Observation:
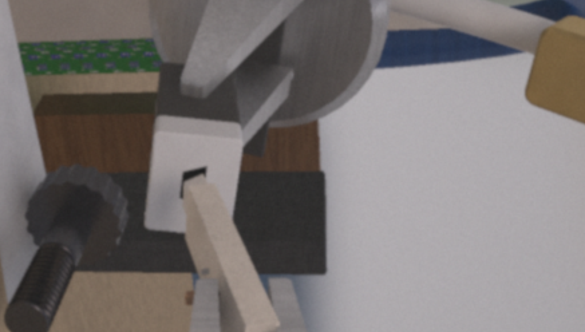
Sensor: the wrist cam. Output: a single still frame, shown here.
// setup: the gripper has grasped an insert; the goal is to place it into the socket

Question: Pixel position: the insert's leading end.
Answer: (192, 192)
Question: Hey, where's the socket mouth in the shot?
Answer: (192, 186)
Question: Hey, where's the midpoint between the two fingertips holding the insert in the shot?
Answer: (242, 289)
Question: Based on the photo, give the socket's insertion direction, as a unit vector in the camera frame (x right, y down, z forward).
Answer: [0.00, -0.37, 0.93]
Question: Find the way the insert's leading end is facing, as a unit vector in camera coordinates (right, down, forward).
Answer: [-0.22, -0.40, 0.89]
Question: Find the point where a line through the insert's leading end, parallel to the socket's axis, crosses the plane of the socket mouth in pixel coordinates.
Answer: (192, 173)
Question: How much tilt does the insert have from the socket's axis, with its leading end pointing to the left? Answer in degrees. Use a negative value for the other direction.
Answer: 13.0
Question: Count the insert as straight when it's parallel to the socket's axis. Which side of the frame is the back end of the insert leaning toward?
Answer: Right
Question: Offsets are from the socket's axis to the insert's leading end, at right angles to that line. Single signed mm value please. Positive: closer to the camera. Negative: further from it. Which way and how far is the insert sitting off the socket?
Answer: 3
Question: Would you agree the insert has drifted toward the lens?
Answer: Yes
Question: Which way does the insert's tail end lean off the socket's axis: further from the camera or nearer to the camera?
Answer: further
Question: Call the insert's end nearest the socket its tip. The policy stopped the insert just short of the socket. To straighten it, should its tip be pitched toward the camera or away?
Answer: Its tip should be pitched away from the camera.
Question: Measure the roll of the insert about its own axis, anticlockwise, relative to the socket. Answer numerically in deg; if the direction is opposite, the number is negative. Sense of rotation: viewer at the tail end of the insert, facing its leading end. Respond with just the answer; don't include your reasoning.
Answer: 4.0
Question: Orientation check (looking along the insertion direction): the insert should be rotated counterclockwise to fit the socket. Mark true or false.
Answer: False
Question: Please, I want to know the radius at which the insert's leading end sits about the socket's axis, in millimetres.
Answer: 3 mm
